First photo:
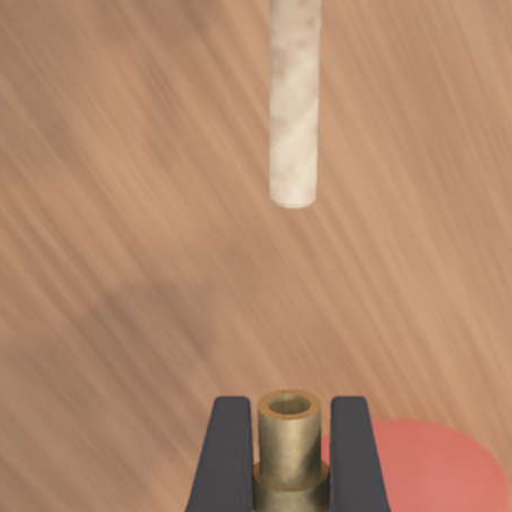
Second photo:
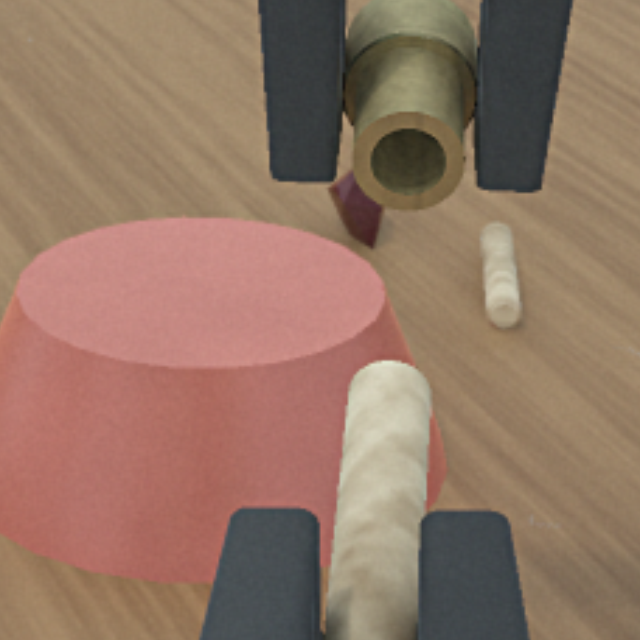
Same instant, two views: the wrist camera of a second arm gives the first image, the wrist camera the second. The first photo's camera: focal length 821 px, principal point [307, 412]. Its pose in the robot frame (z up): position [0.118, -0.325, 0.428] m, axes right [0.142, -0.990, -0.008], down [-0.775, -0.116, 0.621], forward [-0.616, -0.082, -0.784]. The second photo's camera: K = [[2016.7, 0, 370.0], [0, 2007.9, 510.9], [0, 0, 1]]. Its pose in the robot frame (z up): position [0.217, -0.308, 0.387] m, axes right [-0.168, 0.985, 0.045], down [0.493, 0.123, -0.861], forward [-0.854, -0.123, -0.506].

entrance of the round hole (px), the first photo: [289, 404]
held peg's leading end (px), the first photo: [292, 203]
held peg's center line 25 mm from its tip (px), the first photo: [295, 23]
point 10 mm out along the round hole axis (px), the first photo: [288, 350]
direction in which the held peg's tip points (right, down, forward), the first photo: [-0.02, 0.87, 0.48]
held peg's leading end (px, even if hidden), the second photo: [390, 388]
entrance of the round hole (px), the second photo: [408, 162]
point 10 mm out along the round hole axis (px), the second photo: [407, 216]
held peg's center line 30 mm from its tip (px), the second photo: [371, 627]
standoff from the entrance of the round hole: 33 mm
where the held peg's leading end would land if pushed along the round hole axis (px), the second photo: [396, 187]
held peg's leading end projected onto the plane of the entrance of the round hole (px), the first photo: [295, 396]

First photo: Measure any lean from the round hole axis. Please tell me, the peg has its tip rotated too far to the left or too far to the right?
Too far to the left.

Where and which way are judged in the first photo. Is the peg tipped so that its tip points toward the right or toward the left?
Its tip points toward the left.

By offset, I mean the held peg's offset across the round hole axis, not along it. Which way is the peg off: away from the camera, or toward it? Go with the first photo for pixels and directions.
away

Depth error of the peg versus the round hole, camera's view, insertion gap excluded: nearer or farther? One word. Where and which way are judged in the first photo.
farther

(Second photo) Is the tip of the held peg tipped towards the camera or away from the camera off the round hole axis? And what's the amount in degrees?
0°
